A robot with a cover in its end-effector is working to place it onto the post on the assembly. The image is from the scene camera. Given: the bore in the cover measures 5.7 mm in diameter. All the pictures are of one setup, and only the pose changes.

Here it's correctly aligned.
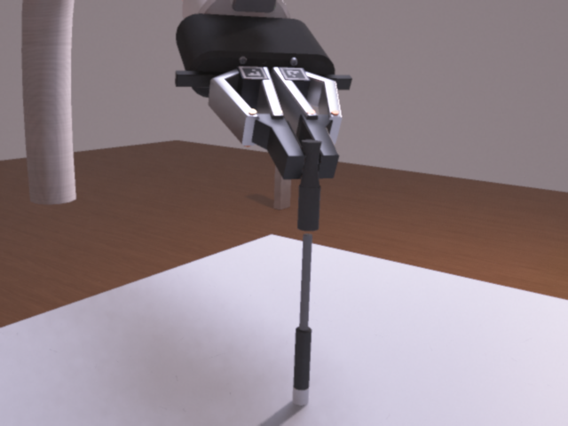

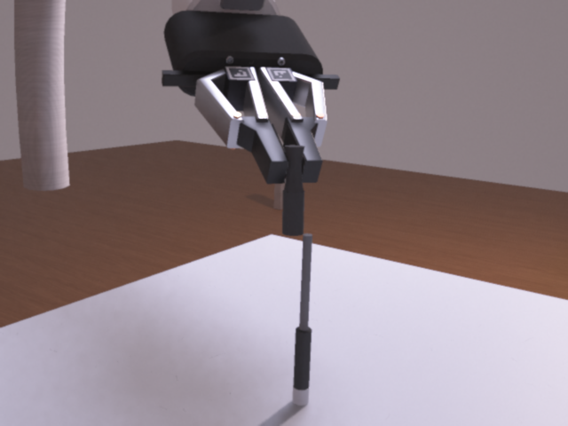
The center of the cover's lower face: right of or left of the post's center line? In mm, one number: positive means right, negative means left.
-8.2

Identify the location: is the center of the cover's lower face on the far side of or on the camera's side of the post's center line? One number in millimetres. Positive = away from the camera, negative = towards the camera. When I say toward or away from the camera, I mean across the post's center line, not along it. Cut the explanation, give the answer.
-0.7

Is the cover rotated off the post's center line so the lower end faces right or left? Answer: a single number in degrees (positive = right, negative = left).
+1

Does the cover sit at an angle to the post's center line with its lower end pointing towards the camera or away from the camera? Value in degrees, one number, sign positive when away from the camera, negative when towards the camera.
-3

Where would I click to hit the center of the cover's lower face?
[292, 233]

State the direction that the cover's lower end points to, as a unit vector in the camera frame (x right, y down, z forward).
[-0.02, 0.98, 0.18]

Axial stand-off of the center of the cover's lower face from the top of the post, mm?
0.5 mm
